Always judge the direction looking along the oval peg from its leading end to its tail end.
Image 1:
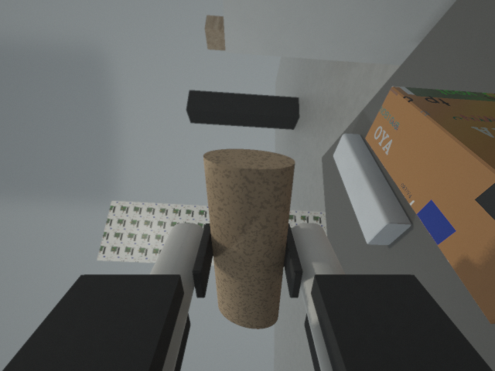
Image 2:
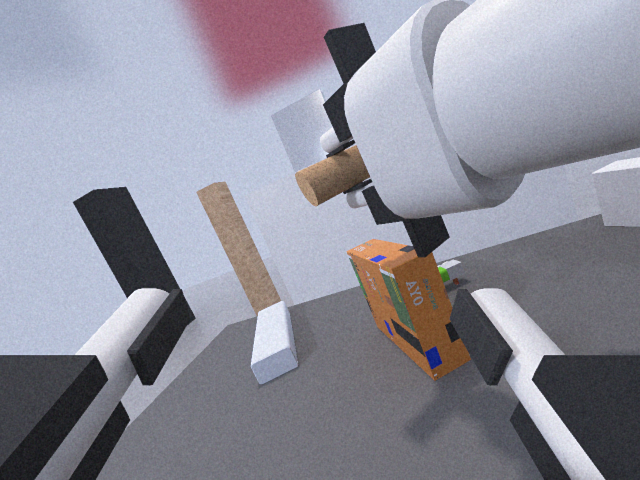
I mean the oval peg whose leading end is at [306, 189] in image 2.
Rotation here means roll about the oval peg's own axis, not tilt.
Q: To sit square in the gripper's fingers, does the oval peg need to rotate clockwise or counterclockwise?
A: Clockwise
